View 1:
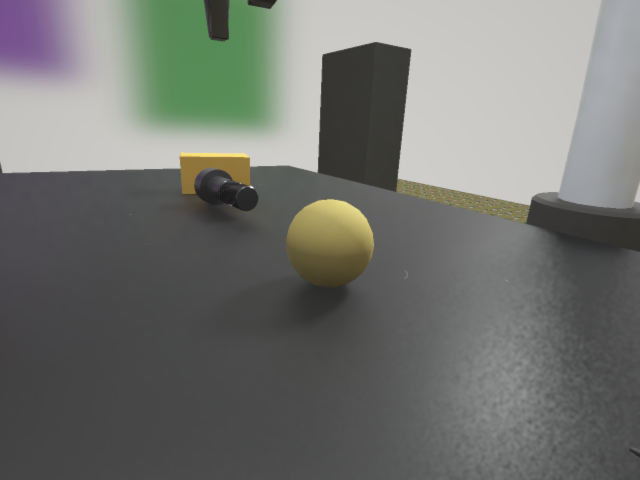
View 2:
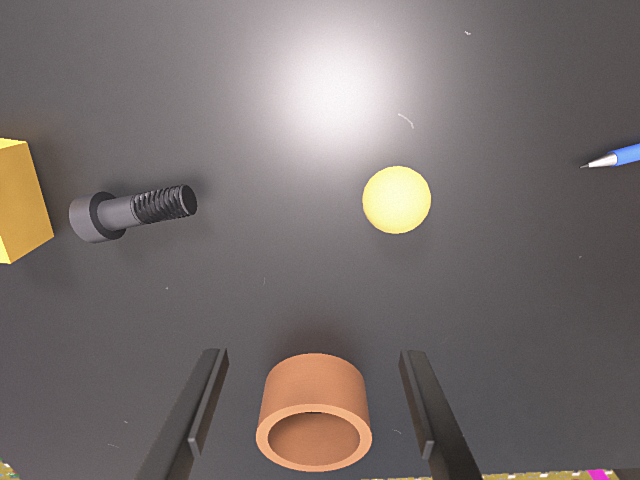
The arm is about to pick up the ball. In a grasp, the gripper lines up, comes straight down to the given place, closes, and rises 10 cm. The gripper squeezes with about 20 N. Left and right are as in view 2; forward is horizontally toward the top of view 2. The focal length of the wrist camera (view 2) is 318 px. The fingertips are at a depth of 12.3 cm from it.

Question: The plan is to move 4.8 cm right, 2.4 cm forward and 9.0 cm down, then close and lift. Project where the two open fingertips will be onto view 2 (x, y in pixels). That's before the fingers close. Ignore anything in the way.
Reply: (341, 208) and (451, 209)

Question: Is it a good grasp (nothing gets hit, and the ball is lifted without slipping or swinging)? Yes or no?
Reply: Yes

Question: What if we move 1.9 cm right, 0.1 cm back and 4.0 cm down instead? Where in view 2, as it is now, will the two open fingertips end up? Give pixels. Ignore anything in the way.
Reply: (286, 293) and (419, 294)

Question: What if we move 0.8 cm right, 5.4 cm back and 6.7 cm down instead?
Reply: (278, 333) and (379, 334)
